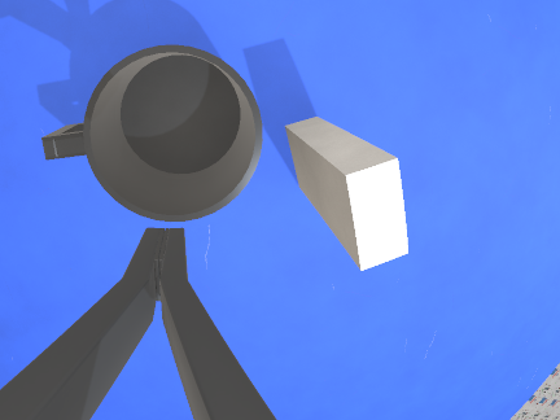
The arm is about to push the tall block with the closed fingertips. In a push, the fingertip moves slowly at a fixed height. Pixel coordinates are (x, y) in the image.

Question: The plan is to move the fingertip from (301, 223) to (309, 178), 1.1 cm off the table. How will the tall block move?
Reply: It slides along with almost no turn.
